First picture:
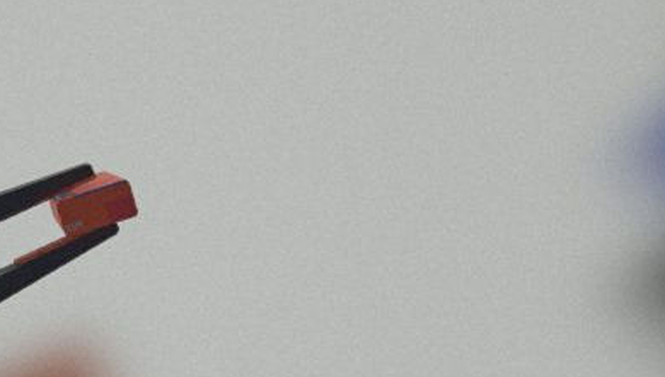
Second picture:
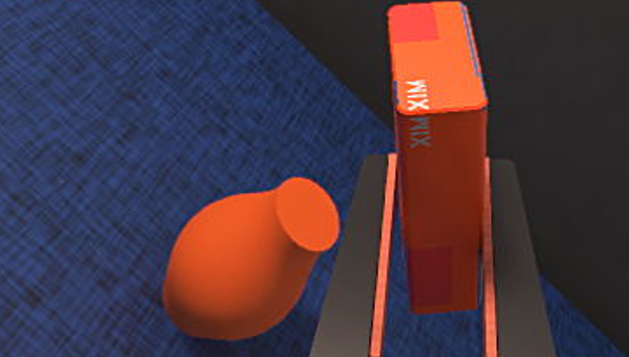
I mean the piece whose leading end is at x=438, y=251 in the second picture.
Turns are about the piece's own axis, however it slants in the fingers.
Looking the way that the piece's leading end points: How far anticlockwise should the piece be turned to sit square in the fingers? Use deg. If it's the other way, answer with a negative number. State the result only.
-7.4
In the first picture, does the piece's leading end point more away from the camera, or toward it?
Toward
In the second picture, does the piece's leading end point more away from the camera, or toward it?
Away
